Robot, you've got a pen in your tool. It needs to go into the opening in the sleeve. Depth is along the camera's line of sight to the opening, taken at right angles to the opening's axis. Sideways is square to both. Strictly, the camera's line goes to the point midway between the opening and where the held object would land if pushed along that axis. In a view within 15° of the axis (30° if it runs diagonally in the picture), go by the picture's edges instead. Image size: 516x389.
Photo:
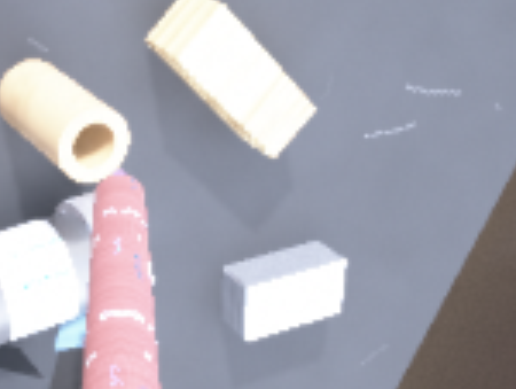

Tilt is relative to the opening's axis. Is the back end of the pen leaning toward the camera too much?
Yes
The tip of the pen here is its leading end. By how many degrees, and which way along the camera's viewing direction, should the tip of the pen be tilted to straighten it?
27° toward the camera
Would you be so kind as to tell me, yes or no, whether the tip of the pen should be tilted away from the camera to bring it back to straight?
No
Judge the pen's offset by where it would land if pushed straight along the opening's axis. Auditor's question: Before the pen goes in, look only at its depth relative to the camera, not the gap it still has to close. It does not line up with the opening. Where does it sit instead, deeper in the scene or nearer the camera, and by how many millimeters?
Deeper in the scene, 5.7 mm
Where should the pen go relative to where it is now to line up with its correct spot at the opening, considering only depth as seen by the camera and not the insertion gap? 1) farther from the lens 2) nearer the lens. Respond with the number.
2
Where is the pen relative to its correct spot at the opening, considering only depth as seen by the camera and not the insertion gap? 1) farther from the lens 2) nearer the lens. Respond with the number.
1
